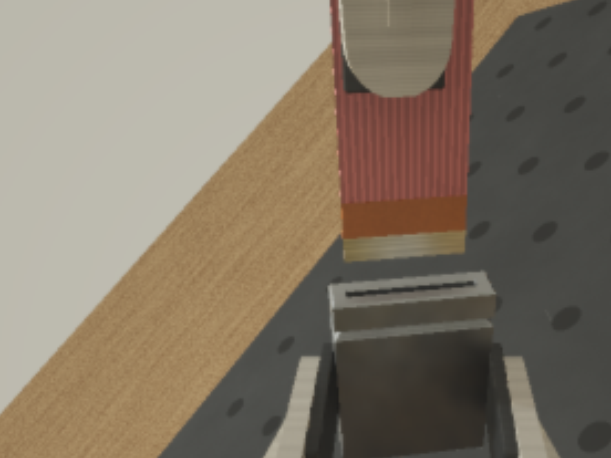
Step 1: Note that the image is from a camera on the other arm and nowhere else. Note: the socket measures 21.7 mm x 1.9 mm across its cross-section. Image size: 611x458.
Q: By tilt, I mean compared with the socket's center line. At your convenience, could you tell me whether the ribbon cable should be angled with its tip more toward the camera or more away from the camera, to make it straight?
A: Away
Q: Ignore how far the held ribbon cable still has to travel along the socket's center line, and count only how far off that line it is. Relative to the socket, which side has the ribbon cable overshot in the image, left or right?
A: Left
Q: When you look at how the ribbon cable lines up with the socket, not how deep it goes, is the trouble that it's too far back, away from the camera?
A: Yes
